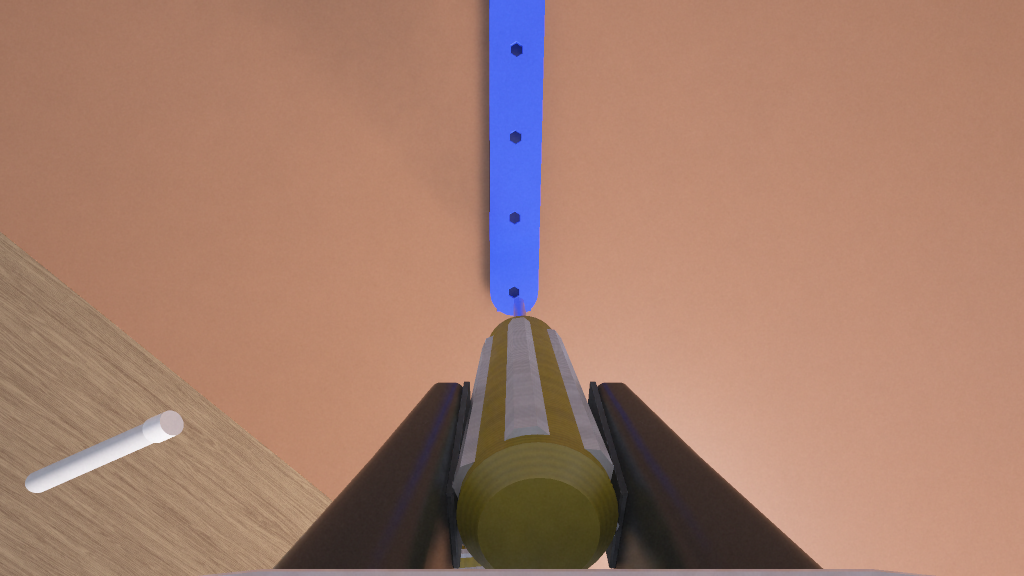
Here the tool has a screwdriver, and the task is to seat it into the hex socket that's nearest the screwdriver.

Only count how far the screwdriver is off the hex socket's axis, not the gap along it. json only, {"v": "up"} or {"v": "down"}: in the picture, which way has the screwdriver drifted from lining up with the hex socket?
{"v": "up"}
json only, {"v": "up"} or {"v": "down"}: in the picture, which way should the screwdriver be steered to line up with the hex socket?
{"v": "down"}
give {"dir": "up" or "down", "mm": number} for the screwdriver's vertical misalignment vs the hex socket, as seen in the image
{"dir": "up", "mm": 1.4}
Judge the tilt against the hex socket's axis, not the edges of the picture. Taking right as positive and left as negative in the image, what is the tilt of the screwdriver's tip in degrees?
4°
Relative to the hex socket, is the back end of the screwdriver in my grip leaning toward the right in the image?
No
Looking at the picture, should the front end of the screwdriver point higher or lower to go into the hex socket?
higher
